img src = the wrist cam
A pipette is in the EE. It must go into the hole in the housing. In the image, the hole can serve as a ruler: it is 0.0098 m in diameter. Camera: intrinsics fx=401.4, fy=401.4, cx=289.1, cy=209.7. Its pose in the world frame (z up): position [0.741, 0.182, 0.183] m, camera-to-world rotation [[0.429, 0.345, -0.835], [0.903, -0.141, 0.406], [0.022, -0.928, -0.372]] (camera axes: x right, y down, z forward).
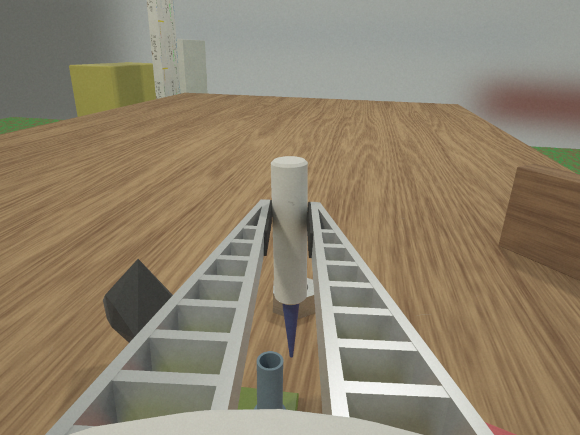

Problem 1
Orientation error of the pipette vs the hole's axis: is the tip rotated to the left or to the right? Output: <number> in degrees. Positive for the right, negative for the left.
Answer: +2

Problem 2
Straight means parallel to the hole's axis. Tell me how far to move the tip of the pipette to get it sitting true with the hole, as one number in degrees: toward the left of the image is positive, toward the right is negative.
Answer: 2°

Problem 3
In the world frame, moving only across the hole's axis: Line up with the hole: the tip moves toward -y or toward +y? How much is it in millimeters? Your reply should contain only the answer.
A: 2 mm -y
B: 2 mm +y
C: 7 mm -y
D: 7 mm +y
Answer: C

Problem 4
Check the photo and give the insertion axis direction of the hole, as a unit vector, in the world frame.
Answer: [0.00, 0.00, -1.00]

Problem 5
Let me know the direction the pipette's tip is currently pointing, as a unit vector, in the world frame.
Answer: [0.02, 0.03, -1.00]

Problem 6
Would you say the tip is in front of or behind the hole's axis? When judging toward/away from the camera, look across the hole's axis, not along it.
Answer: in front

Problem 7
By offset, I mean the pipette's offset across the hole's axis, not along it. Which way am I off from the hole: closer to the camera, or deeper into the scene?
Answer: Closer to the camera.

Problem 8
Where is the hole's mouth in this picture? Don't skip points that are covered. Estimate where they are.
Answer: (270, 360)

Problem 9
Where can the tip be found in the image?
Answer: (291, 356)

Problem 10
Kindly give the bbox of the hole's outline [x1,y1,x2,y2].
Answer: [259, 353, 280, 368]

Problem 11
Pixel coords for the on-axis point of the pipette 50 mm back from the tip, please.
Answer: (290, 257)

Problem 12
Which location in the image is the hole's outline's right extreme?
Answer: (280, 360)

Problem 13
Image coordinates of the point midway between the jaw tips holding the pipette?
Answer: (289, 211)

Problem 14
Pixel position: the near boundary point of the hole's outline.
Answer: (269, 368)

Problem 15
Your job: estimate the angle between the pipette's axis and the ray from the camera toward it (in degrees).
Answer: 48°

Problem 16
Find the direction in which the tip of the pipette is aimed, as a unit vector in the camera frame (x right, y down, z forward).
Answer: [0.01, 0.93, 0.37]

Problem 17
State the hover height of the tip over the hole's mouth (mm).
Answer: 6 mm

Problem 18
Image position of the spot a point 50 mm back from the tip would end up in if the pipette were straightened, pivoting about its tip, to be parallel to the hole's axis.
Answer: (294, 257)

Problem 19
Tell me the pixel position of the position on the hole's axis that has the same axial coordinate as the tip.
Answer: (270, 350)

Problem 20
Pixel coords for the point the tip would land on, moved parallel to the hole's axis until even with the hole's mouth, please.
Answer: (291, 366)
